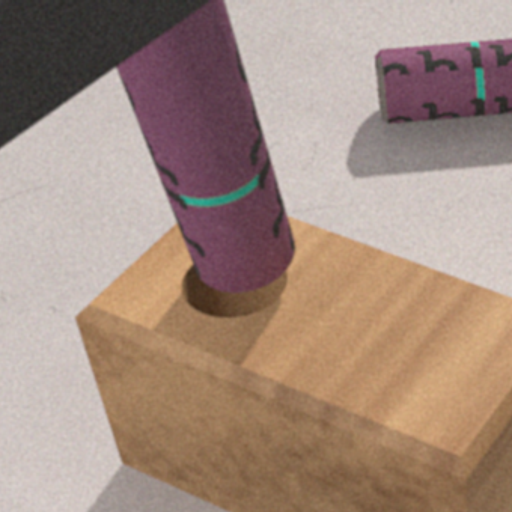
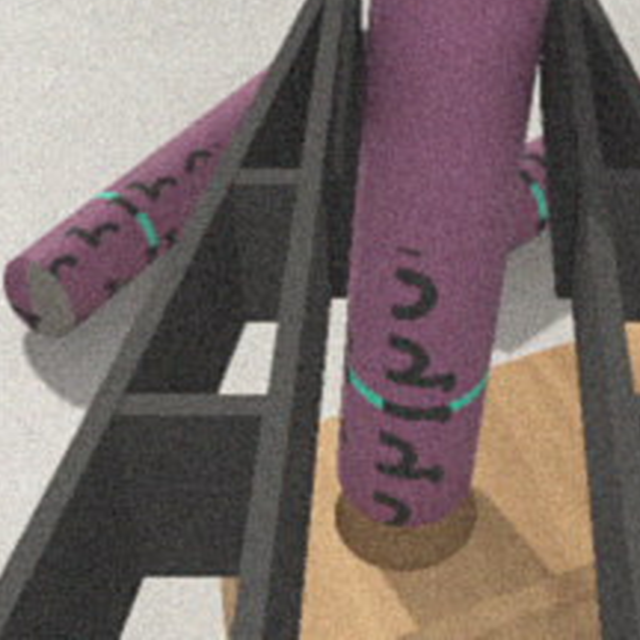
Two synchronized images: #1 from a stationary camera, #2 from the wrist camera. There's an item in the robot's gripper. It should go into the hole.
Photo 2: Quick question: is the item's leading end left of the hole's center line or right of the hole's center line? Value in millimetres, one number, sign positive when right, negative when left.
0
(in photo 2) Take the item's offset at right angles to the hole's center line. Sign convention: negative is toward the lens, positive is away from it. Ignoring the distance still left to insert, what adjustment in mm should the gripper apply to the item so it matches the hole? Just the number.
-3
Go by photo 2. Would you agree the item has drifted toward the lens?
No
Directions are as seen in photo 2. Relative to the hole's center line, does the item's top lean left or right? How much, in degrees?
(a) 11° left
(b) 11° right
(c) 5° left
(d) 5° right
d
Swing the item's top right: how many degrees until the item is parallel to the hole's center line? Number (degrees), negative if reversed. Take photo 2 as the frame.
-5
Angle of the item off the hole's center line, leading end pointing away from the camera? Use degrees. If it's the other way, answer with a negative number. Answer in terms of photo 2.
8
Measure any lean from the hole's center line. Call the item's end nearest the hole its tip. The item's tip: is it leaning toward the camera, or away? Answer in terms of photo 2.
away
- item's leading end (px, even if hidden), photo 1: (246, 257)
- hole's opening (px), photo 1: (234, 281)
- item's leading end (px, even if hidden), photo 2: (404, 471)
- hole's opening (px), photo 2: (405, 510)
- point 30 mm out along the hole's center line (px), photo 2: (402, 293)
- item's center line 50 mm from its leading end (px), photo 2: (443, 130)
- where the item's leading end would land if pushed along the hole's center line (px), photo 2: (404, 491)
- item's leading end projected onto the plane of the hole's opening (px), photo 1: (249, 272)
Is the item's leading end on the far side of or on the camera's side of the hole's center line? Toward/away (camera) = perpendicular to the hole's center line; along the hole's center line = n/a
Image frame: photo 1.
far side
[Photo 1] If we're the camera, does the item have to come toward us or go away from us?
toward us
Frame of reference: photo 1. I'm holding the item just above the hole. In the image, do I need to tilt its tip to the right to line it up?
No
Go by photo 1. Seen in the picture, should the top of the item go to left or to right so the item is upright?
right
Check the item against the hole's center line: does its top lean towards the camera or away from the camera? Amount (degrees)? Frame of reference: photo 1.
towards, 8°
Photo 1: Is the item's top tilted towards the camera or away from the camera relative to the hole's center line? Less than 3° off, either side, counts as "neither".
towards
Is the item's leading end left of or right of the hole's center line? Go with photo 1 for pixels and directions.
right
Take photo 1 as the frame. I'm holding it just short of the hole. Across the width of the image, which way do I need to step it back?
To the left.
